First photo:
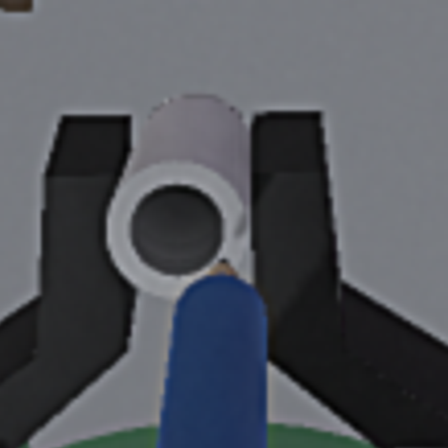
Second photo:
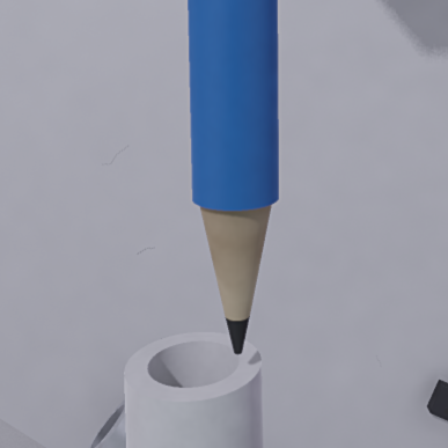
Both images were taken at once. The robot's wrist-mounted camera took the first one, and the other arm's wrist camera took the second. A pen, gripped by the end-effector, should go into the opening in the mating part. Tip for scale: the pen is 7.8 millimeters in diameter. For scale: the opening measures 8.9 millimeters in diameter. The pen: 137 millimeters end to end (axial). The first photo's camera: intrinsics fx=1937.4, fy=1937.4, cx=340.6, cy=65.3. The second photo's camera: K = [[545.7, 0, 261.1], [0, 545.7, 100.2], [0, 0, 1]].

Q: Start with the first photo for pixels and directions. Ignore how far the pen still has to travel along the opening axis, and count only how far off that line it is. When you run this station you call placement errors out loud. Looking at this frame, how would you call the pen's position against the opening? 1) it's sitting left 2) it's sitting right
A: 2
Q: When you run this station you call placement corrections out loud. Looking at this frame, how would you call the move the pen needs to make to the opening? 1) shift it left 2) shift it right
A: 1
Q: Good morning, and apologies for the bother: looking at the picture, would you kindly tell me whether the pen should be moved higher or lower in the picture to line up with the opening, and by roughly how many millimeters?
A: Higher, by 2 mm
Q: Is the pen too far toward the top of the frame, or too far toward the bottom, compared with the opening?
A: Too far toward the bottom
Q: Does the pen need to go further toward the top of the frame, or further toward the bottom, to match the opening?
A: Further toward the top
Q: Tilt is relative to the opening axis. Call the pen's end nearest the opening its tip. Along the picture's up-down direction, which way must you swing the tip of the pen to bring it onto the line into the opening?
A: Downward
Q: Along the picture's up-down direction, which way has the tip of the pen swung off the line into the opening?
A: Upward
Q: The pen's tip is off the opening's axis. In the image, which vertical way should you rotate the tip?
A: Down
